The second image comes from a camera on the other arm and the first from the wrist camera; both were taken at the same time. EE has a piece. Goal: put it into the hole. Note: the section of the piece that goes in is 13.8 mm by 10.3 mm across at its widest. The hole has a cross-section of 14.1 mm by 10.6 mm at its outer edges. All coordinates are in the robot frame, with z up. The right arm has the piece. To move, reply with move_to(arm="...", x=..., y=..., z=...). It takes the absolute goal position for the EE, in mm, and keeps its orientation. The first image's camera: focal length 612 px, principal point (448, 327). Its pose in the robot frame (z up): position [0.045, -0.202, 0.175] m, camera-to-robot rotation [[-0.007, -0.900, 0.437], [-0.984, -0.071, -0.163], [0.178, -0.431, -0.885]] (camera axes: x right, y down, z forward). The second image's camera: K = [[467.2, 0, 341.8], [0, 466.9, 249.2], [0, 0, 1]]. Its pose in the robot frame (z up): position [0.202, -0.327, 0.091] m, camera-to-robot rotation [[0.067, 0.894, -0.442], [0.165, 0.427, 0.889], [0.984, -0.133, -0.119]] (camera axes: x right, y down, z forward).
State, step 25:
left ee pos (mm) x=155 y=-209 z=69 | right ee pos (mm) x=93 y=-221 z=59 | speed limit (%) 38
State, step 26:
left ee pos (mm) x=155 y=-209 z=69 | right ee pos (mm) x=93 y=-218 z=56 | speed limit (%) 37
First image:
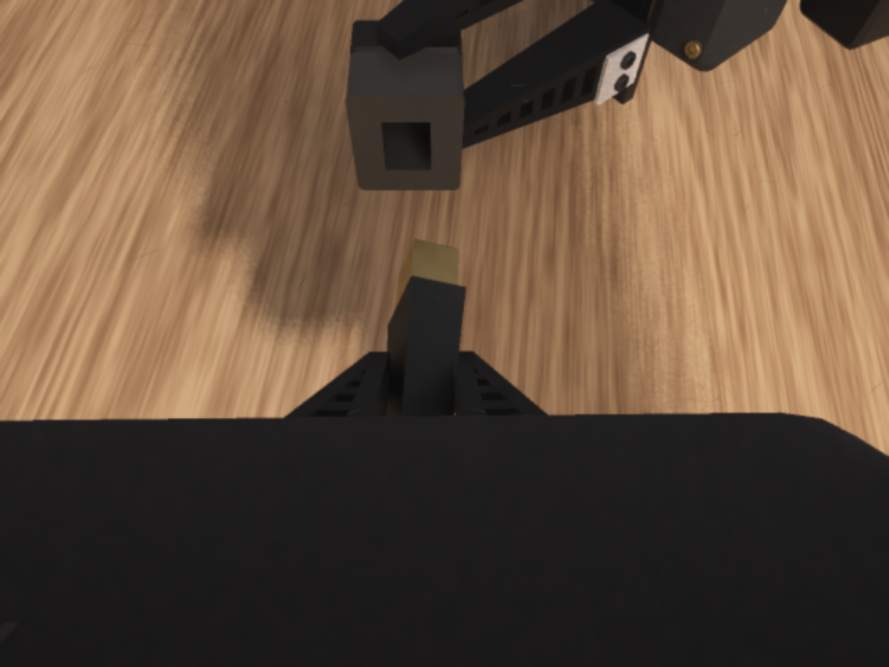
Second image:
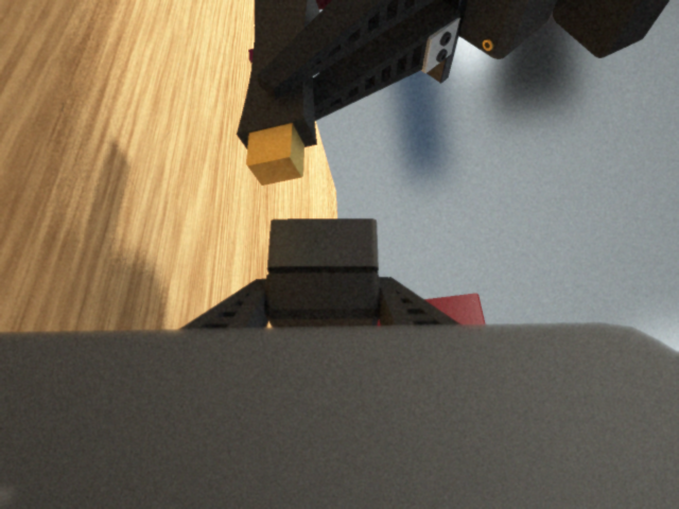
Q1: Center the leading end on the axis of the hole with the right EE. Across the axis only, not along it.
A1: move_to(arm="right", x=94, y=-211, z=70)

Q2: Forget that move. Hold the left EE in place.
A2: move_to(arm="left", x=155, y=-209, z=69)
